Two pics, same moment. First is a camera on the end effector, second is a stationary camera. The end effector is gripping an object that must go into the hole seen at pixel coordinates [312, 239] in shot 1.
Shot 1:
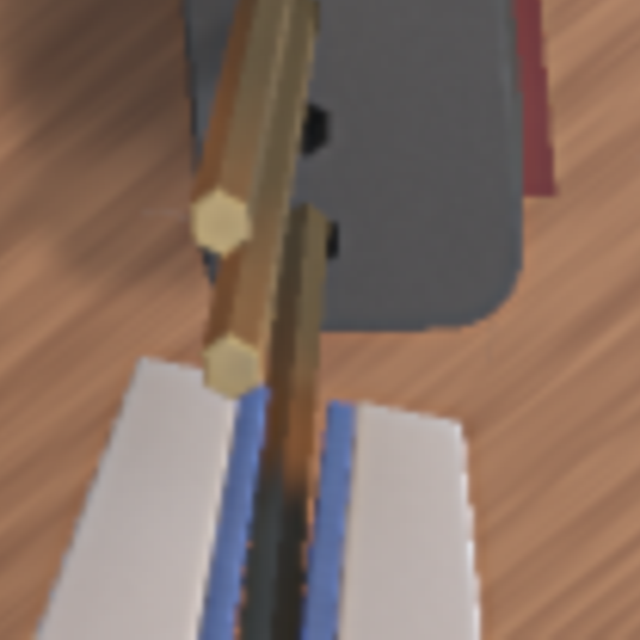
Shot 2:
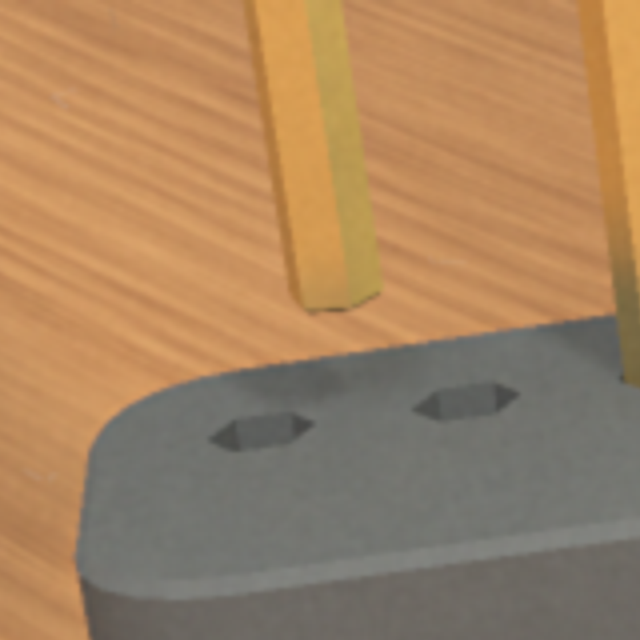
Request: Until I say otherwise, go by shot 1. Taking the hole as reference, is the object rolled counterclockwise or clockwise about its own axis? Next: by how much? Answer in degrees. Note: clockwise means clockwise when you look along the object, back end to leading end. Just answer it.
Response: clockwise, 12°
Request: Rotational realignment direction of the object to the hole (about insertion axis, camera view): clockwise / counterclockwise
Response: counterclockwise
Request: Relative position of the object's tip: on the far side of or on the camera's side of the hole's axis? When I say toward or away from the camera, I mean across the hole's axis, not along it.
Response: camera's side
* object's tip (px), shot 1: (304, 226)
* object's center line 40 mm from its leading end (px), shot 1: (271, 607)
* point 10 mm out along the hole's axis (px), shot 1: (301, 316)
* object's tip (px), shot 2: (337, 298)
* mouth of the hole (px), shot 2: (261, 431)
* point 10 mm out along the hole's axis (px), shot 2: (224, 205)
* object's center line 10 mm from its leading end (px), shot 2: (301, 68)
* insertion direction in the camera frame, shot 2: [0.17, 0.87, 0.46]
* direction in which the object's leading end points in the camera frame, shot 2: [0.17, 0.86, 0.49]
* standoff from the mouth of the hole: 5.4 mm
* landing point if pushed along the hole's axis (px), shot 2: (356, 419)
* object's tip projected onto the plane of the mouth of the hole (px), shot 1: (310, 187)
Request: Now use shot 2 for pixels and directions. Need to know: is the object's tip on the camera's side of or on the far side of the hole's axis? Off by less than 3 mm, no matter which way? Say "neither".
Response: neither
